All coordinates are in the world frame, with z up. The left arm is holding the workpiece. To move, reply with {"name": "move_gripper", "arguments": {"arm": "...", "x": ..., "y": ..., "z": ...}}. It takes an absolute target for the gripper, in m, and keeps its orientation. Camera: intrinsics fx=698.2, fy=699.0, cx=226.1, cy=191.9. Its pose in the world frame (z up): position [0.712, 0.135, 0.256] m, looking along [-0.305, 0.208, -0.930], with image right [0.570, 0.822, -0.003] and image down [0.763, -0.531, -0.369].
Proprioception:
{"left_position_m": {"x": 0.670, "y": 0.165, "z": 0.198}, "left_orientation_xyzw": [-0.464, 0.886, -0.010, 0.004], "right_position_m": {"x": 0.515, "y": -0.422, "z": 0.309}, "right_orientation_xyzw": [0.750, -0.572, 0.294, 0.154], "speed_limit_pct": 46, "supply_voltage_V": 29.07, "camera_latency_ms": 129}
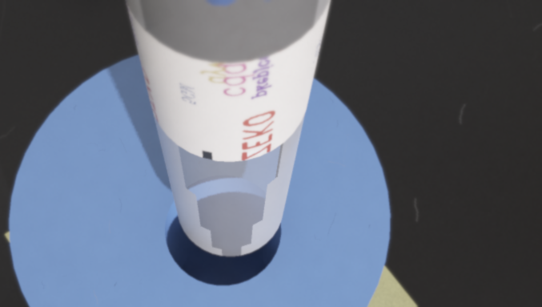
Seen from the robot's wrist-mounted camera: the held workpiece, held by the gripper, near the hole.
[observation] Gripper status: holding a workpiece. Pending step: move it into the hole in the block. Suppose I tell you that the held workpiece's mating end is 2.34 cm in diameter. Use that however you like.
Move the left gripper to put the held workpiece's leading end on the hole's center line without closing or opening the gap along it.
{"name": "move_gripper", "arguments": {"arm": "left", "x": 0.671, "y": 0.162, "z": 0.198}}
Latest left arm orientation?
[-0.464, 0.886, -0.010, 0.004]
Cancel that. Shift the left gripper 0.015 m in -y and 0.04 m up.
{"name": "move_gripper", "arguments": {"arm": "left", "x": 0.670, "y": 0.150, "z": 0.238}}
